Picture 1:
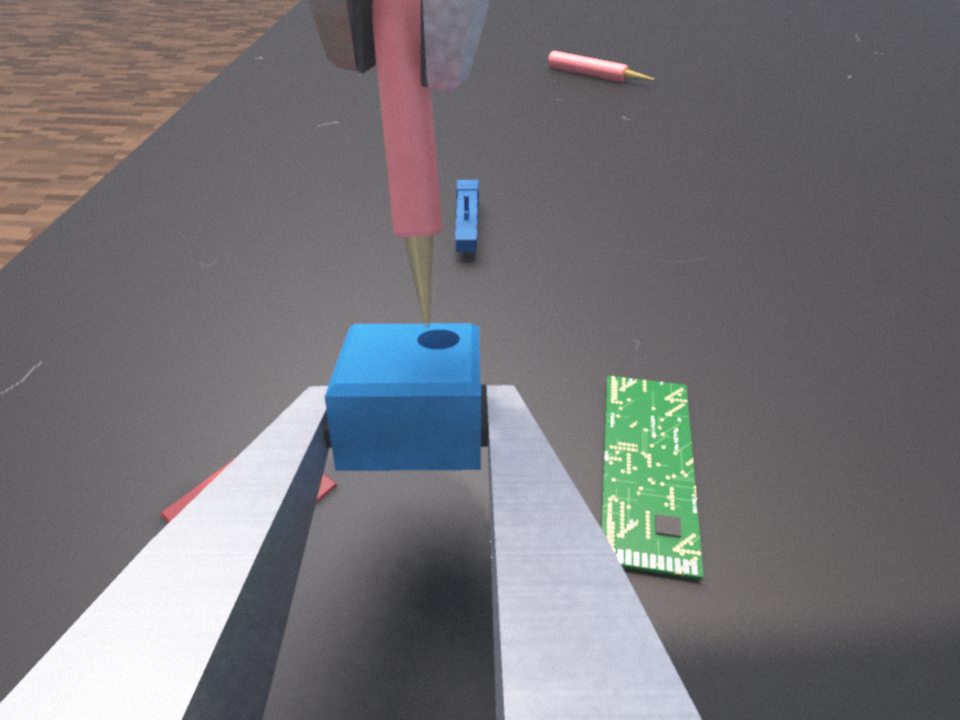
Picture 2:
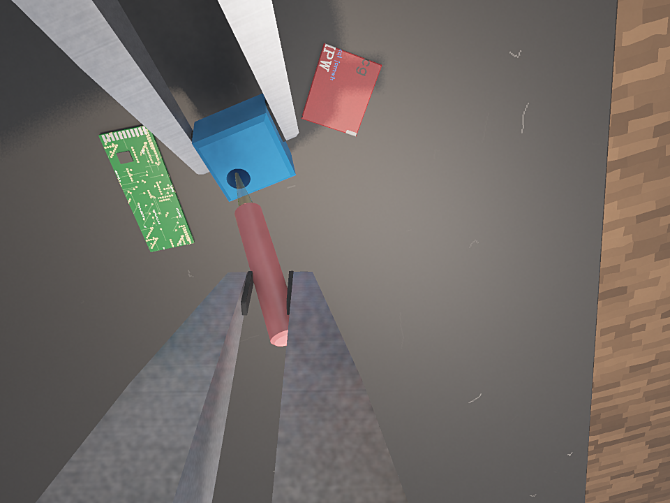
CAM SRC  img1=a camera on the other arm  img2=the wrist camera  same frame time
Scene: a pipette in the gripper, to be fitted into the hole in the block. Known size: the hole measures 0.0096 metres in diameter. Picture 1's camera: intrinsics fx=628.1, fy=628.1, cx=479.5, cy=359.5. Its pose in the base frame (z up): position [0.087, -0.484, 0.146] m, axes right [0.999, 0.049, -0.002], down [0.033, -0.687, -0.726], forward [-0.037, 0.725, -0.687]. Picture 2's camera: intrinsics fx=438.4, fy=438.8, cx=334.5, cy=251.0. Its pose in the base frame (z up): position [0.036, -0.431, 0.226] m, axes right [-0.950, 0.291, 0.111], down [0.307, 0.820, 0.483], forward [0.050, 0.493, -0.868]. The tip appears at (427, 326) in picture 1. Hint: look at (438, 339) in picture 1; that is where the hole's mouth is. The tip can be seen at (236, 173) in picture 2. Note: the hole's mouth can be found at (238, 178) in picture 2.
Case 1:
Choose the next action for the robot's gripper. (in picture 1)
Tilt the pipette's back end 2.8 degrees right and 17.1 degrees to the near side, pivoting on its tip. Shift the pipette 2 mm right and 6 mm to the far side. Then push it straight in.
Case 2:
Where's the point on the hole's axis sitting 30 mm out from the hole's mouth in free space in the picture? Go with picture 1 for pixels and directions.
(433, 206)
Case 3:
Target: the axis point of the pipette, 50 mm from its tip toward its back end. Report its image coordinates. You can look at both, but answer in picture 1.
(403, 70)
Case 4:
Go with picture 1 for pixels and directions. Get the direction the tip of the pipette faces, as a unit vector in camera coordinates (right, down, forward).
[0.07, 0.97, 0.23]
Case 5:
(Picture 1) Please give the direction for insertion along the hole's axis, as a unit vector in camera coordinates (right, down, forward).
[0.00, 0.86, 0.50]
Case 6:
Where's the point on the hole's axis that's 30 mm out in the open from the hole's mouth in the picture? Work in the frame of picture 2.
(240, 224)
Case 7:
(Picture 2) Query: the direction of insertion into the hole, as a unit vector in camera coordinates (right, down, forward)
[-0.18, -0.66, 0.73]
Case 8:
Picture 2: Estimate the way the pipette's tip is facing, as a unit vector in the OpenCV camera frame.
[-0.33, -0.79, 0.51]
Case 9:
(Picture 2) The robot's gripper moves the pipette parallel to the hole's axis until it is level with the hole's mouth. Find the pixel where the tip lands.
(236, 165)
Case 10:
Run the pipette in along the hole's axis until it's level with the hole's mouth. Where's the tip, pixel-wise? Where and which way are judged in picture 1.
(428, 352)
